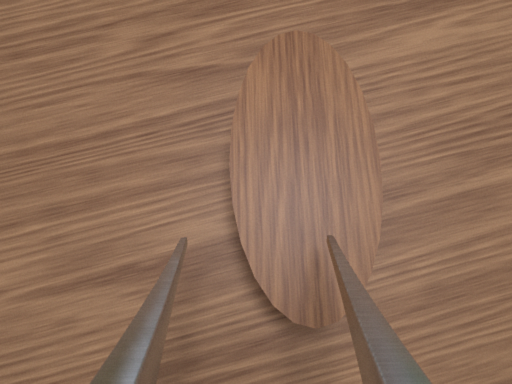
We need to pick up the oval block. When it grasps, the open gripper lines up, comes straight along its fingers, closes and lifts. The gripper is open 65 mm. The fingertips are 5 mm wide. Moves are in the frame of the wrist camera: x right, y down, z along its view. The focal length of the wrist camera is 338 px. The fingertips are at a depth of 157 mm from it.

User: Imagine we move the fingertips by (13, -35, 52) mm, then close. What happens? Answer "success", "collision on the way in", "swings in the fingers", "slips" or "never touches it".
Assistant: collision on the way in
